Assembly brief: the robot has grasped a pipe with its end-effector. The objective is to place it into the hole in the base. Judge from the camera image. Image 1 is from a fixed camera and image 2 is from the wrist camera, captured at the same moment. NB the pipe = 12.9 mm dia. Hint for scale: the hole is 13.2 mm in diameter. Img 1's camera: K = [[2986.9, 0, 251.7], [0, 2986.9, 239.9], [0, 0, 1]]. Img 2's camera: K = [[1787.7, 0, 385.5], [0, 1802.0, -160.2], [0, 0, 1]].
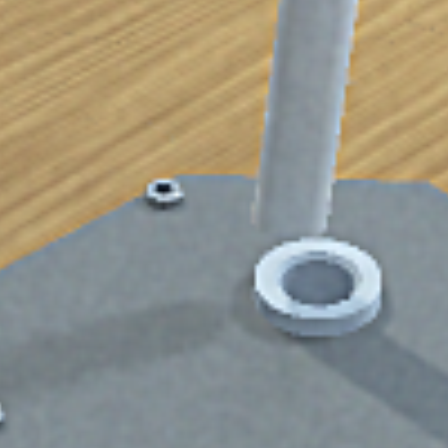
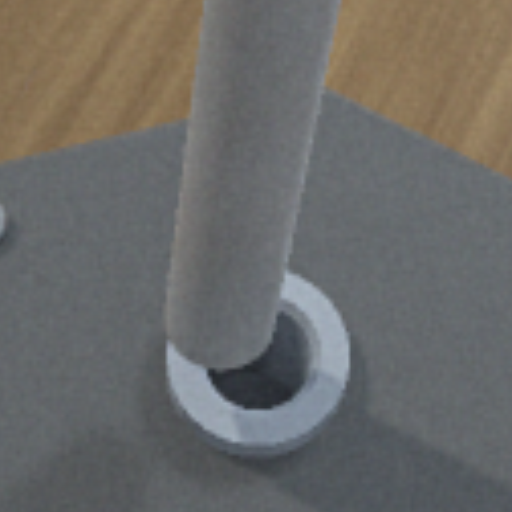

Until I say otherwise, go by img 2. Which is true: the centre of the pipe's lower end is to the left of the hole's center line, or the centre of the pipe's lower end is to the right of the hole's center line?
Left
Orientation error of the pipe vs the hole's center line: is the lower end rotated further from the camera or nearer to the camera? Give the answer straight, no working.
Nearer
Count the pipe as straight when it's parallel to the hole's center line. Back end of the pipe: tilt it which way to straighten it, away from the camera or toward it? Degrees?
Toward the camera, 9°
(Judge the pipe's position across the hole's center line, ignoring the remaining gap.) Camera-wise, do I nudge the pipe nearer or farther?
farther
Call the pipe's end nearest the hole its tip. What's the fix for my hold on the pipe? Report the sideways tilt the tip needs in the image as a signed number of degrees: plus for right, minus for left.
2°
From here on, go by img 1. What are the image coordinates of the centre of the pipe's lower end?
x=289, y=221
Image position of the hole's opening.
x=318, y=278
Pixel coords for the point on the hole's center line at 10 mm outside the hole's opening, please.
x=319, y=233
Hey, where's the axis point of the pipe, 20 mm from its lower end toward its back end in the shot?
x=302, y=120
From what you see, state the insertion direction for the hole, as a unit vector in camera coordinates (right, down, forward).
[-0.01, 0.79, 0.61]
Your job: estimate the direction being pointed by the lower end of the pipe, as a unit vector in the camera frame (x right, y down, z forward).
[-0.11, 0.86, 0.50]
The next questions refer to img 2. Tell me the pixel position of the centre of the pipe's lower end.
x=219, y=319
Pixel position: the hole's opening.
x=258, y=353
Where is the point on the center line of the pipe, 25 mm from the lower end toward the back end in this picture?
x=240, y=192
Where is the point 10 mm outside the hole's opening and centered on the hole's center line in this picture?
x=263, y=320
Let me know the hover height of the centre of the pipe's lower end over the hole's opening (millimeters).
11.7
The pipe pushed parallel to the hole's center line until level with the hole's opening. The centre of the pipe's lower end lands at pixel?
x=215, y=359
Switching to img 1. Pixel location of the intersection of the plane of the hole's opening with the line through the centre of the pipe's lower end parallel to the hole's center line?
x=288, y=274
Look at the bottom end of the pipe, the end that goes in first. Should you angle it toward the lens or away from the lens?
away
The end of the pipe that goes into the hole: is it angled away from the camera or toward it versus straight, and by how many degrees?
Toward the camera, 7°
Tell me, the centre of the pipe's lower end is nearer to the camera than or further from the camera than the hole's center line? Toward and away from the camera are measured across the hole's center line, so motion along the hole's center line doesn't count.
Further
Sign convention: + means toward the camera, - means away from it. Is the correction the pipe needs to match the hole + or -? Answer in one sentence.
The correction is +.
